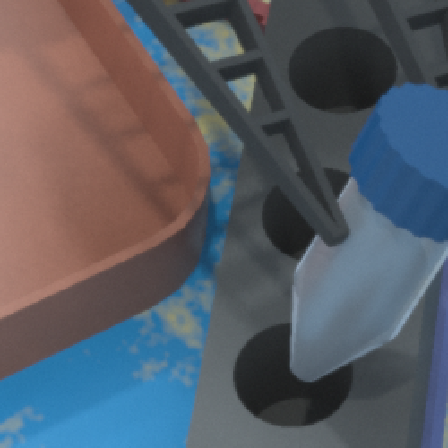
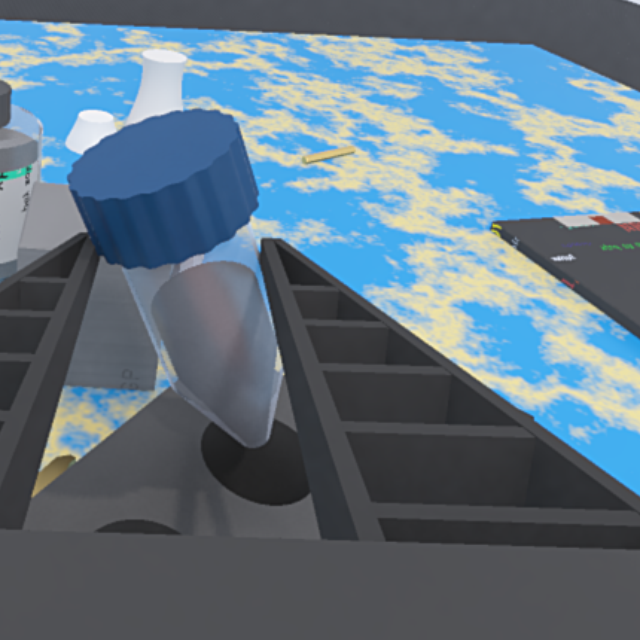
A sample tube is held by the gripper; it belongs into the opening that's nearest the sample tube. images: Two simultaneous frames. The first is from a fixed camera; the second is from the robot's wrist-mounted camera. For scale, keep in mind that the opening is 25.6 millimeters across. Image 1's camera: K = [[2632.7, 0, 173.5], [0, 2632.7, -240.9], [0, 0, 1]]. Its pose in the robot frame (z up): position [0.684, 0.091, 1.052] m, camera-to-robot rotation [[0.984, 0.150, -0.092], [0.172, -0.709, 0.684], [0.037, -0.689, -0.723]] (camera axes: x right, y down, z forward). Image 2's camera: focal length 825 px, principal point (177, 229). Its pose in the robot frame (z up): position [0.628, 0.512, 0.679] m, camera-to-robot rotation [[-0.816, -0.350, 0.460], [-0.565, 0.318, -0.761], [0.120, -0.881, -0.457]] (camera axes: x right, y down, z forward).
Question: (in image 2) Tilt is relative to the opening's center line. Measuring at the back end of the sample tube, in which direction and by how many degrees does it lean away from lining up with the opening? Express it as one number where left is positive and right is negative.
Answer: +29°

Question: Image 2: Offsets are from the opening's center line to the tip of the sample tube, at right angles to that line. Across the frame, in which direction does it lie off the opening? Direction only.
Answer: left

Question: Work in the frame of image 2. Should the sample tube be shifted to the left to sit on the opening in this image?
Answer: No

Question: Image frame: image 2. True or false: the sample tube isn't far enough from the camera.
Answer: False

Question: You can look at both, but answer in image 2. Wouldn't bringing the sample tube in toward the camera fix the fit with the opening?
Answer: Yes

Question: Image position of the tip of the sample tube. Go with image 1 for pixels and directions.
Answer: (303, 370)

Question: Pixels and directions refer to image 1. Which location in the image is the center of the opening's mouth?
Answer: (293, 374)

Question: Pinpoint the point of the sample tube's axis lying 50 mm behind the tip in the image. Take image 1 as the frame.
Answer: (405, 205)

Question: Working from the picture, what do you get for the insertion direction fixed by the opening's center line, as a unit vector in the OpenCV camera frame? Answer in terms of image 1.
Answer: [0.08, 0.70, 0.71]

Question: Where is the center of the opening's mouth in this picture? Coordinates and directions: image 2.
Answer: (259, 456)

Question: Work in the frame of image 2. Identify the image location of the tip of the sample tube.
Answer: (255, 436)

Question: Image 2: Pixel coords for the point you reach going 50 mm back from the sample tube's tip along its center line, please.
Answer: (185, 243)

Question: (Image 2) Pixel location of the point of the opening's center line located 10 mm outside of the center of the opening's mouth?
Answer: (273, 422)

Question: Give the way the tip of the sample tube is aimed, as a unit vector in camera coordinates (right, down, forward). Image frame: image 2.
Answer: [0.30, 0.82, 0.48]

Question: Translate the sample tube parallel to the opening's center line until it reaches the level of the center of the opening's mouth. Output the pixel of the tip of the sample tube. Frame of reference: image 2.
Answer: (251, 447)

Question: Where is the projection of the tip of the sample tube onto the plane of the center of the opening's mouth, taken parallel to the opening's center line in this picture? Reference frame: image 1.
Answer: (304, 378)
